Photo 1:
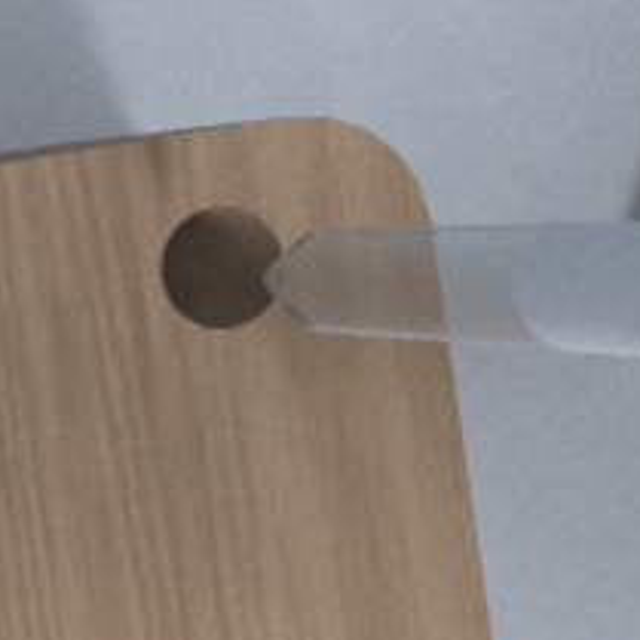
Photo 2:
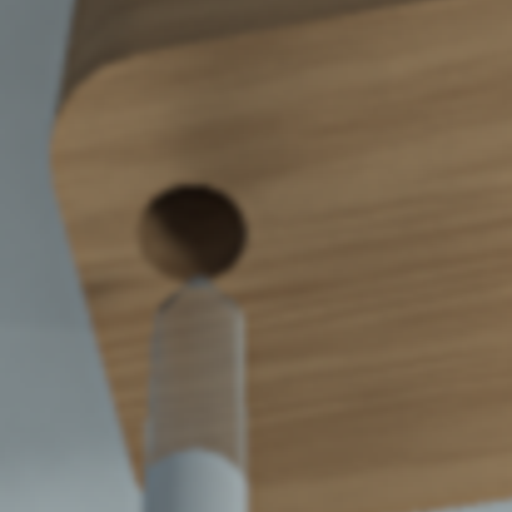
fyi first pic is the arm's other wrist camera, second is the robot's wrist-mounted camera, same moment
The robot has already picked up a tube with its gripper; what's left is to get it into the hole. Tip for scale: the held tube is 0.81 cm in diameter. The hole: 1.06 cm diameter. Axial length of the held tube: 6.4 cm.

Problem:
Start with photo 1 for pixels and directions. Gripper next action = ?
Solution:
It's lined up and straight, so slide it straight in.
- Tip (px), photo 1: (275,278)
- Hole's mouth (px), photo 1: (222,267)
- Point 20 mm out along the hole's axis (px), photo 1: (375,270)
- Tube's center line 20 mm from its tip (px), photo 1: (445,283)
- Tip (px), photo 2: (199,286)
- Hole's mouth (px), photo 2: (192,234)
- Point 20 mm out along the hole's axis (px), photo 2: (188,344)
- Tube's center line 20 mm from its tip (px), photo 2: (196,407)
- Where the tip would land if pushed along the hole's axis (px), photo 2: (200,240)
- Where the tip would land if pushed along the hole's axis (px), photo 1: (213,276)
